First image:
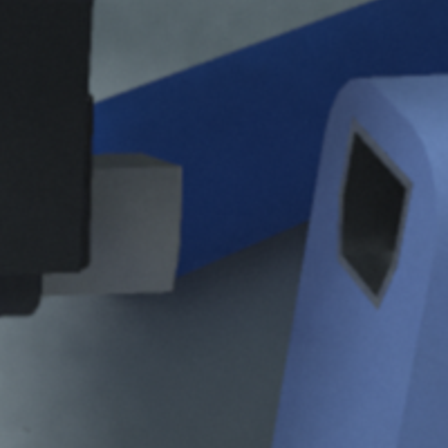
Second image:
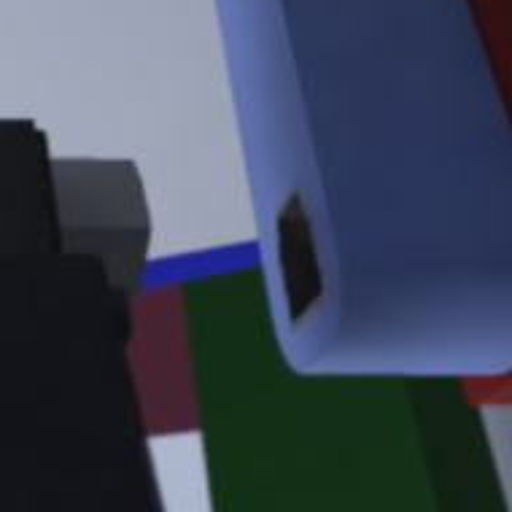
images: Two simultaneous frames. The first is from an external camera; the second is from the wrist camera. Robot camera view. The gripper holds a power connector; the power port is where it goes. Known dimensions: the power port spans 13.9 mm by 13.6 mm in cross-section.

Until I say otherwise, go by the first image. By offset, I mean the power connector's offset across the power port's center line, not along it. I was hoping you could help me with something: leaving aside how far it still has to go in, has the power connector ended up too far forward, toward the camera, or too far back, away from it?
back

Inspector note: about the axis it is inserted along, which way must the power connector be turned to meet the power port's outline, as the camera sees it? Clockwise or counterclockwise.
clockwise

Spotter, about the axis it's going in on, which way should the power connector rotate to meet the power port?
Clockwise
